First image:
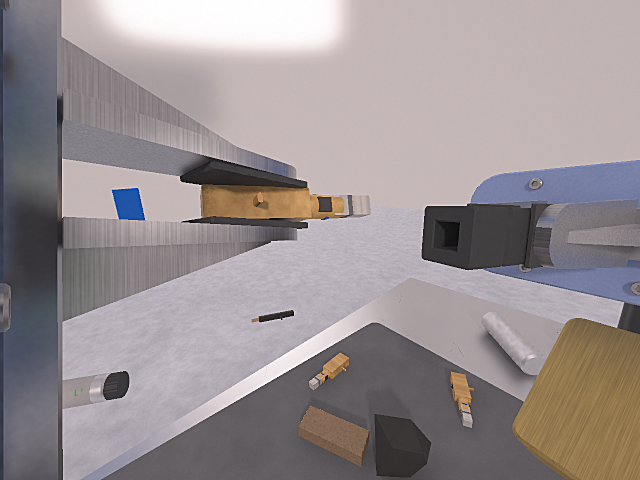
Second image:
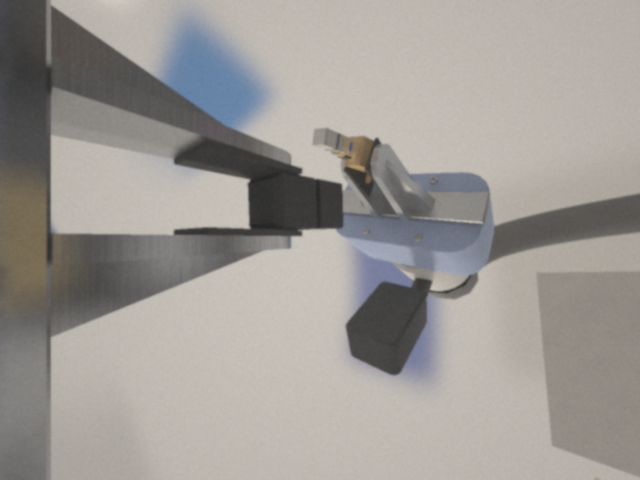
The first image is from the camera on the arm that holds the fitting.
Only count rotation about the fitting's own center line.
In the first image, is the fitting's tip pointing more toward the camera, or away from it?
away
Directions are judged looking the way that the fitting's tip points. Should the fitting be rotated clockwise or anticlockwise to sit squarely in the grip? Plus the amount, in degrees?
4° clockwise
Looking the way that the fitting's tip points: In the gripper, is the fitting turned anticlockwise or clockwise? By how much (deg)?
4° anticlockwise
